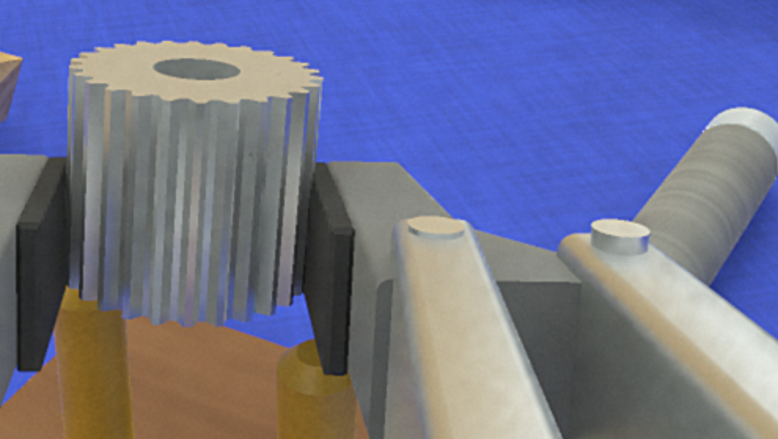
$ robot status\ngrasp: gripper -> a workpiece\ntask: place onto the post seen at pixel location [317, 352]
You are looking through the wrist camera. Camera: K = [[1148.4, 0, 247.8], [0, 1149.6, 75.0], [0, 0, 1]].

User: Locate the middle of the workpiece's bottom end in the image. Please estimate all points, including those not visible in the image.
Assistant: (185, 272)
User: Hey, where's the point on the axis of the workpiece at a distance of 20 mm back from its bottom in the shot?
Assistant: (195, 91)
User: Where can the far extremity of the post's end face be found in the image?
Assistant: (316, 338)
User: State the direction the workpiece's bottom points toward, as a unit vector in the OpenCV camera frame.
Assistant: [-0.07, 0.97, 0.24]
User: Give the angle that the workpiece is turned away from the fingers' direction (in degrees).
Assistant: 87°
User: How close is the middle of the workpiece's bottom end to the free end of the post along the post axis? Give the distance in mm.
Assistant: 5 mm
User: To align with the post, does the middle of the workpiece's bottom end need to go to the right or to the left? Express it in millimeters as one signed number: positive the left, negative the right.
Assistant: -14
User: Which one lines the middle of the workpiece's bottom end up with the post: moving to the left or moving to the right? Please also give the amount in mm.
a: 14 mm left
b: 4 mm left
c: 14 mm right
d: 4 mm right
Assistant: c
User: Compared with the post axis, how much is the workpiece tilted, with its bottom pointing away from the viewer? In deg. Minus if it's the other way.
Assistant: -12
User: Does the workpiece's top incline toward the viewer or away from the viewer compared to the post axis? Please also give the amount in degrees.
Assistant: away, 12°
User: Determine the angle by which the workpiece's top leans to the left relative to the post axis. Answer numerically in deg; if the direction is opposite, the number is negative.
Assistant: -4
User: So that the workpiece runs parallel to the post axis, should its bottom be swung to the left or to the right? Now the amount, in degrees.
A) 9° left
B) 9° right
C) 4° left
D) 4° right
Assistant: D
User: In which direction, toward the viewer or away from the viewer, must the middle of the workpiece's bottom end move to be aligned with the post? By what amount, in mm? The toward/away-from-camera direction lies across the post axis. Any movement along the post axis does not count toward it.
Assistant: toward, 7 mm
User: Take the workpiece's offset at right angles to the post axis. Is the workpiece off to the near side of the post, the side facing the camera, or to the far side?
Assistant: far
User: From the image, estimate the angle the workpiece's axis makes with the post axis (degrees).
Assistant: 12°
